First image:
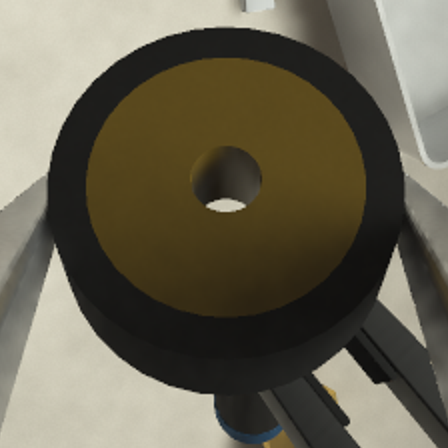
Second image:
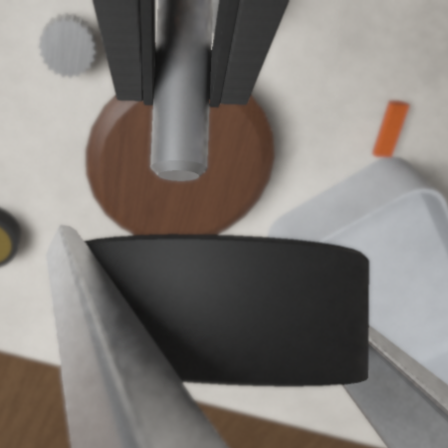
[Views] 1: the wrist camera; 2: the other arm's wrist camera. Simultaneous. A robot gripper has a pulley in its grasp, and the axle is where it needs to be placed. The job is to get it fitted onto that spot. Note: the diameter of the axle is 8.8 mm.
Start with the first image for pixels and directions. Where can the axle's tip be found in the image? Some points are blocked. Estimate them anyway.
[265, 243]
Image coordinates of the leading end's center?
[225, 229]
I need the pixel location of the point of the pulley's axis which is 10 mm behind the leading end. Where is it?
[225, 200]
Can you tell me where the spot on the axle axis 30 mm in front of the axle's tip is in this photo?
[272, 155]
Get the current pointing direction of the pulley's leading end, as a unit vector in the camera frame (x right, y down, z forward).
[0.00, 0.56, 0.83]
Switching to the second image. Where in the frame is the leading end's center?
[213, 254]
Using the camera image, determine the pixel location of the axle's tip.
[178, 175]
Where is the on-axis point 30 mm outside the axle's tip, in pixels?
[170, 372]
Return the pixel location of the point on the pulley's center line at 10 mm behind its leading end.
[211, 318]
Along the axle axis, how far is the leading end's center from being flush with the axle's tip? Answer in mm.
11.7 mm
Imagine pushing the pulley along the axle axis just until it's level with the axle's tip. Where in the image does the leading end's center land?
[216, 180]
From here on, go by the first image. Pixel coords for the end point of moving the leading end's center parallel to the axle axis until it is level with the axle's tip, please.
[225, 259]
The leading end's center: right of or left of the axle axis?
Left
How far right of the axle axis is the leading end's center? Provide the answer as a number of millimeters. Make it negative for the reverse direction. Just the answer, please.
-5.7
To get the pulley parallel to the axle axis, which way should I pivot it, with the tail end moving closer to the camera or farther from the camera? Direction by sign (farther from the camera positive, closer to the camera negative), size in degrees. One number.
0
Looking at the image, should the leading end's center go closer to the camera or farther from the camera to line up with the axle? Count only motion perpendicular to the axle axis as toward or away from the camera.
Farther
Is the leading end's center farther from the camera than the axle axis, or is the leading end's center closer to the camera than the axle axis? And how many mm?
2.8 mm closer
